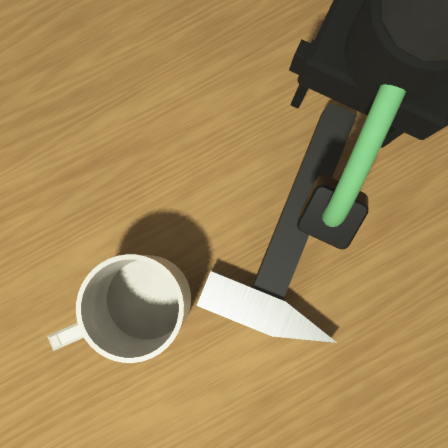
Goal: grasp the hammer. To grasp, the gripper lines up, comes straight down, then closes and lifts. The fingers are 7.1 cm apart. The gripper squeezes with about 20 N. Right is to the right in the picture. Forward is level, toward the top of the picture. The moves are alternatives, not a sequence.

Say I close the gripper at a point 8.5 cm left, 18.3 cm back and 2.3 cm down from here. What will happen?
A finger hits the mug on the way in.

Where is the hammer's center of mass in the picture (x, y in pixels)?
(260, 299)

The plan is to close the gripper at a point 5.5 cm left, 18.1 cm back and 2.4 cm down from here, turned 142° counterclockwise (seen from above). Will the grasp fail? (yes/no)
yes
